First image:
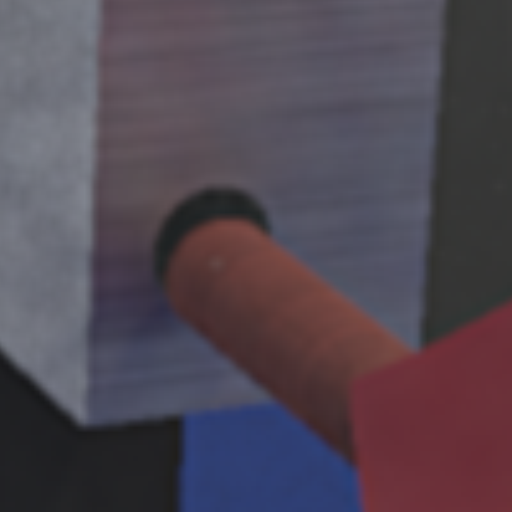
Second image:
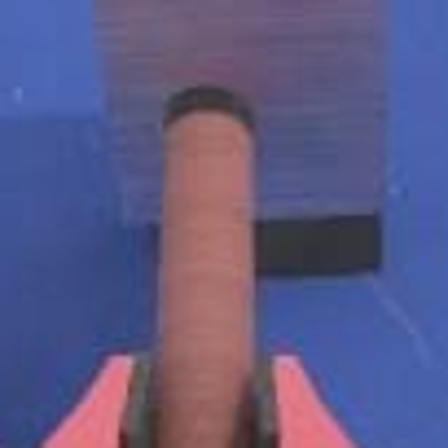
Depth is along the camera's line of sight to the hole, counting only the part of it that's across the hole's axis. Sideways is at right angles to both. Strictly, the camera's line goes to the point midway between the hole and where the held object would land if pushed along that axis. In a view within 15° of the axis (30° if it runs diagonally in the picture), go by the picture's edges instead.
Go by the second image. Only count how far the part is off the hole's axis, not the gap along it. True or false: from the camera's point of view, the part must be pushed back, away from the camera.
False
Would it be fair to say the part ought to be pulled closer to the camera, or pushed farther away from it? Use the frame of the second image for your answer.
pulled
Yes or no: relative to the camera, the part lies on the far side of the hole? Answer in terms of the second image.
Yes
